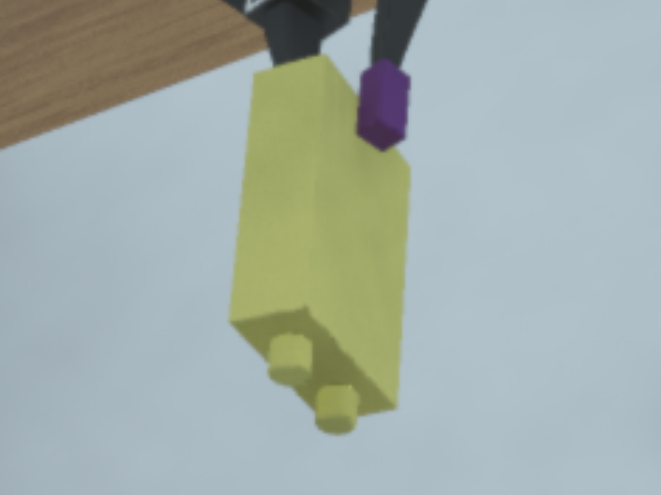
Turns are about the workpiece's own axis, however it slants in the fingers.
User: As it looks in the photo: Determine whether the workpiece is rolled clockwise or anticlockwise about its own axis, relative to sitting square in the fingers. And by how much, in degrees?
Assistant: clockwise, 20 degrees
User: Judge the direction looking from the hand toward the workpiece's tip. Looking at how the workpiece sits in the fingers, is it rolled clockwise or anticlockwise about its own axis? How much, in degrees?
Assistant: anticlockwise, 20 degrees
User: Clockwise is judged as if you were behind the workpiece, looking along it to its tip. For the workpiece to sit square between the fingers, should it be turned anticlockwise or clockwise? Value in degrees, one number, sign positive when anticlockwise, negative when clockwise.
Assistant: -20
